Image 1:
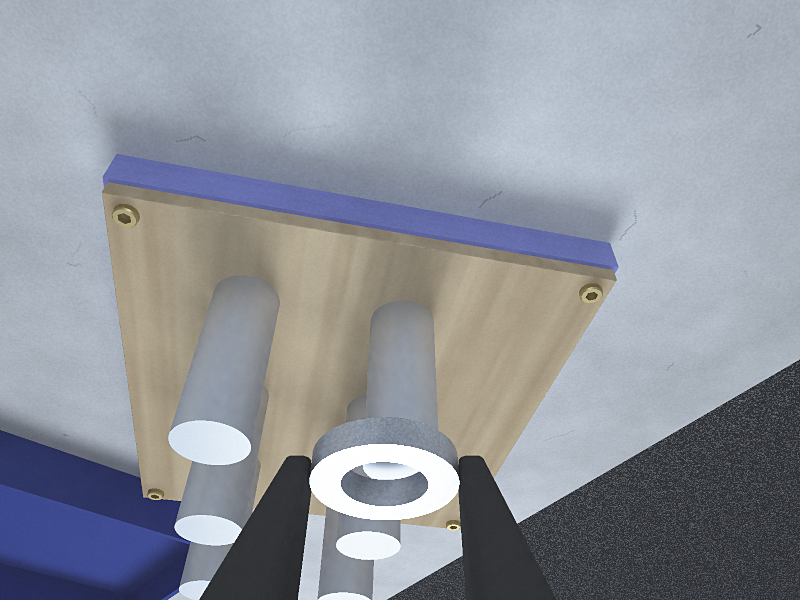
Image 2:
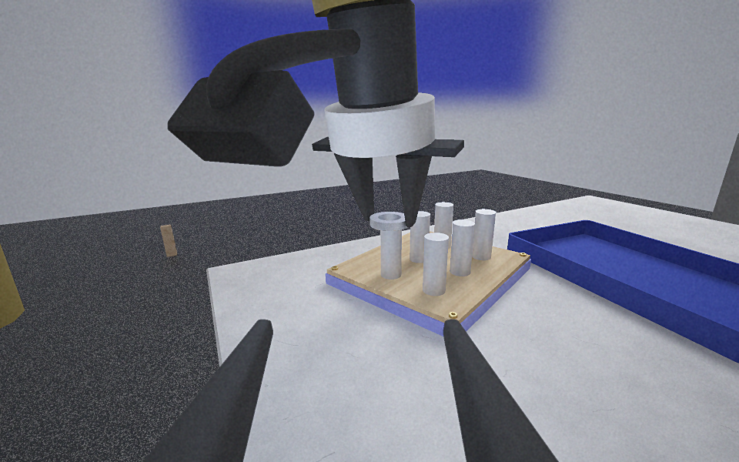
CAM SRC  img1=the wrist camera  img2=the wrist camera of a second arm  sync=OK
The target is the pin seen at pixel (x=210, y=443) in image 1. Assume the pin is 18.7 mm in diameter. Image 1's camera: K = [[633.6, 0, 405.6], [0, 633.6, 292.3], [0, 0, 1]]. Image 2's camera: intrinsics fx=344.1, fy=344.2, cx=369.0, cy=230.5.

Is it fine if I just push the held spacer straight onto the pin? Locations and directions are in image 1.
Not yet. Move the held spacer 39.7 mm left and 8.5 mm farther from the camera. Then guide it straight on.
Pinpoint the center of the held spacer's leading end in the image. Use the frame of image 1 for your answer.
(385, 458)
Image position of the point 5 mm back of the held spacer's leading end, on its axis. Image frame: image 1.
(384, 478)
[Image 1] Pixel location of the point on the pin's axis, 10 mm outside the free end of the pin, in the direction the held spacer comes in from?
(199, 483)
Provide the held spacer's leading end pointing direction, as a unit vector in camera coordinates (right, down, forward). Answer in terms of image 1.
[0.00, -0.70, 0.72]
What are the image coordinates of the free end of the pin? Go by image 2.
(436, 236)
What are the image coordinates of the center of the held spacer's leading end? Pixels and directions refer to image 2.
(389, 224)
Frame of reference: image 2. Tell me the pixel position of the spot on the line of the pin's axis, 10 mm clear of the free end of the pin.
(437, 224)
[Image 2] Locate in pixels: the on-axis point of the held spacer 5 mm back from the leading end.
(389, 219)
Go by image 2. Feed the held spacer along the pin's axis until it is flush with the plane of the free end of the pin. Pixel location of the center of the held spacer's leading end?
(389, 229)
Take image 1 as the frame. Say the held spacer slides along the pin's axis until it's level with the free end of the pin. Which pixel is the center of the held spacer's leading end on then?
(385, 442)
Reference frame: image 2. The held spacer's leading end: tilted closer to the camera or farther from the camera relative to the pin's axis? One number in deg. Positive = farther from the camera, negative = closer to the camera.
0.0
